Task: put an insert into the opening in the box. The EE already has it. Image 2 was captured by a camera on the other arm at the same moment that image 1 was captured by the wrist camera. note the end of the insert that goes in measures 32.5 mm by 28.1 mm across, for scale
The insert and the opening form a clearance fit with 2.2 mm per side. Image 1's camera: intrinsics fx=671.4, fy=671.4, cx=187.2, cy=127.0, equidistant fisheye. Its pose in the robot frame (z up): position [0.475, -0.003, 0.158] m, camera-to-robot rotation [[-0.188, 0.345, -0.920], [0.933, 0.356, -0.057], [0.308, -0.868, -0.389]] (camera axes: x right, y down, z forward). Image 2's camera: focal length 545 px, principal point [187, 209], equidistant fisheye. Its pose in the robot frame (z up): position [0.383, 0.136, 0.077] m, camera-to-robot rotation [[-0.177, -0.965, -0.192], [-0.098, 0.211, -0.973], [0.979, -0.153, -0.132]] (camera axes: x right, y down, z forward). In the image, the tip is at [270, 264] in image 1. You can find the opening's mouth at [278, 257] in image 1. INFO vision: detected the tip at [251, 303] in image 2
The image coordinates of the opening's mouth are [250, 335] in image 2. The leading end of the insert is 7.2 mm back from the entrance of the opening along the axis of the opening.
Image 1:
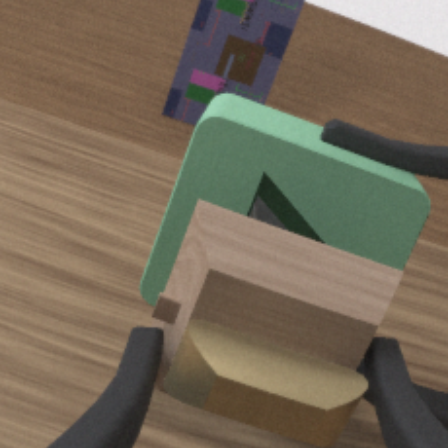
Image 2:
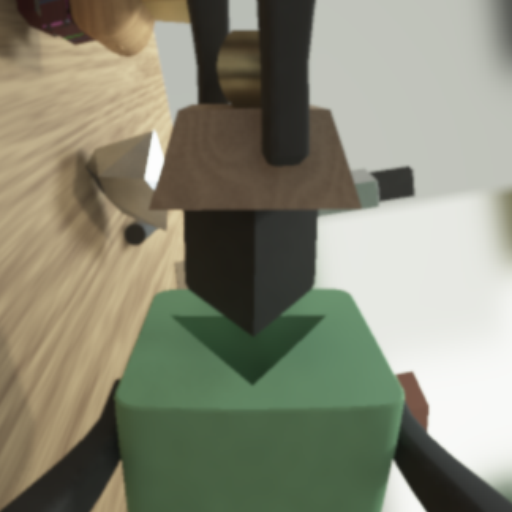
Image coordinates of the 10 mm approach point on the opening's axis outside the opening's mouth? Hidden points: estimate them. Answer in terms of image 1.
[277, 273]
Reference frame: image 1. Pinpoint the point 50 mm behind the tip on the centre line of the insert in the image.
[265, 376]
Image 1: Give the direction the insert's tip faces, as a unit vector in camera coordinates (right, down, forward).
[0.13, -0.21, 0.97]
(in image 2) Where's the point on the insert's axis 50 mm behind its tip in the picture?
[251, 82]
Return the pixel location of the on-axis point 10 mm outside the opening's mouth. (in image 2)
[250, 295]
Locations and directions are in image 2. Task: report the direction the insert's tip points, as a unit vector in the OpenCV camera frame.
[0.02, 0.97, 0.22]
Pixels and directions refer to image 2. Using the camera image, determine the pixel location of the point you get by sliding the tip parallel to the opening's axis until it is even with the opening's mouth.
[250, 331]
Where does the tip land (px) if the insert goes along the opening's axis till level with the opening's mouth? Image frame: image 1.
[270, 253]
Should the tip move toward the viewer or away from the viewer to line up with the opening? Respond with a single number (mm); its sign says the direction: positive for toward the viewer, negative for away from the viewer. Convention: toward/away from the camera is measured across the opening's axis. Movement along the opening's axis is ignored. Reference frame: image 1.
-0.9
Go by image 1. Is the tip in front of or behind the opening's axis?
in front
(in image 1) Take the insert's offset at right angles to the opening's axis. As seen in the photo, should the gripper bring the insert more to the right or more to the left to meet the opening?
It should bring it more to the right.
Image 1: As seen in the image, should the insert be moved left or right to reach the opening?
Right
